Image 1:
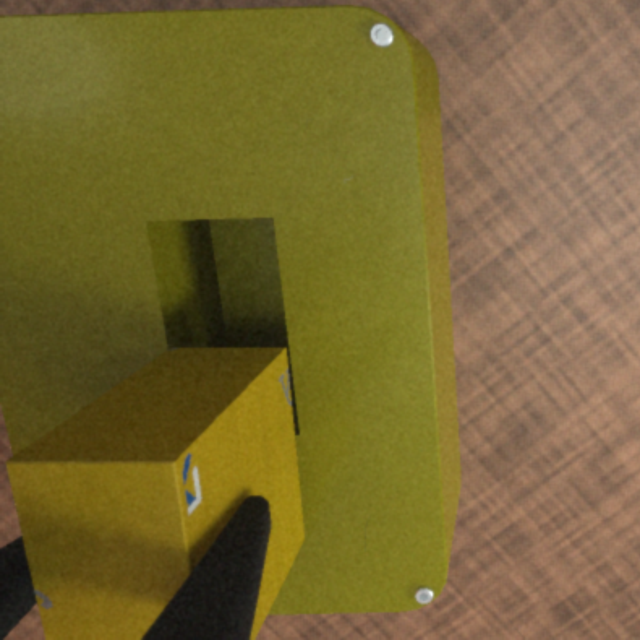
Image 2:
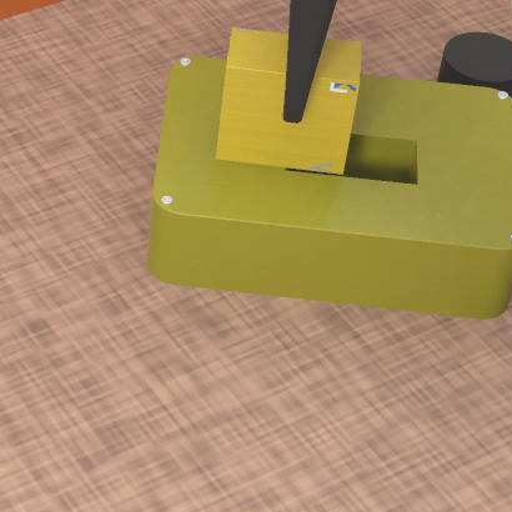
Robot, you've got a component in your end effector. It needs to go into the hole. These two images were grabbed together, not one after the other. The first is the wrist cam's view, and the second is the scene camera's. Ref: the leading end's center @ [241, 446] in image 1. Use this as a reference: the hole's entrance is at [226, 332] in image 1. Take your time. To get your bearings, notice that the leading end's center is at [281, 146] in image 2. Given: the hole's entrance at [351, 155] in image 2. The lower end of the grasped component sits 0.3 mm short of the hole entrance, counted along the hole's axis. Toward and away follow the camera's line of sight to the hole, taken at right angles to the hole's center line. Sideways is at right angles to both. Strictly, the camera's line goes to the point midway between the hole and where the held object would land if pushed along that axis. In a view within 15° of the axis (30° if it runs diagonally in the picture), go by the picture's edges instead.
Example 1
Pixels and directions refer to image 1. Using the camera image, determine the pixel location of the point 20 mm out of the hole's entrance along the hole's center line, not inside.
[170, 375]
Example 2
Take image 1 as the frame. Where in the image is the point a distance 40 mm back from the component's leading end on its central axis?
[118, 596]
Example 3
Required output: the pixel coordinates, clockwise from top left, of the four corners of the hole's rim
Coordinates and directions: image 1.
[145, 221], [273, 217], [300, 435], [183, 438]
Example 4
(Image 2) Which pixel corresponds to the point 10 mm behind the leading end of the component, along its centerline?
[284, 124]
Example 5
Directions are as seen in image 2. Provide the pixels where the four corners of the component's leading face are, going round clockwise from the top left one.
[221, 119], [345, 134], [342, 175], [215, 159]
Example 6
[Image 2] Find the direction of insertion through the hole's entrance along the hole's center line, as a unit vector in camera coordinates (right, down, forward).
[-0.05, 0.70, 0.71]
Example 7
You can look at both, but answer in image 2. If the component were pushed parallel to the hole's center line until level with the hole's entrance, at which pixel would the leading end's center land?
[281, 147]
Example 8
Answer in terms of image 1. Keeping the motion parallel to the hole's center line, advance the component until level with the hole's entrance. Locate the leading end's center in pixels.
[242, 445]
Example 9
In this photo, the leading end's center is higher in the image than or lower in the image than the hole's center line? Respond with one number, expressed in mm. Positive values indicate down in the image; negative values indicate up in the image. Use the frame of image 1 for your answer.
+19
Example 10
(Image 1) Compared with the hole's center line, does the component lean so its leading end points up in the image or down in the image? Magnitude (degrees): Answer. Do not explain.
0°
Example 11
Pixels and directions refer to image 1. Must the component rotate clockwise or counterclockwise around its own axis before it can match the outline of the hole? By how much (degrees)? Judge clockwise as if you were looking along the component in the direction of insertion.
counterclockwise, 2°
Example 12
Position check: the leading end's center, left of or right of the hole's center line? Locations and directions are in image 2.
left
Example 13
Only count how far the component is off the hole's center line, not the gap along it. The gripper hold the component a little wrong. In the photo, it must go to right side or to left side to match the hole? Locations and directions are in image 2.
Right side
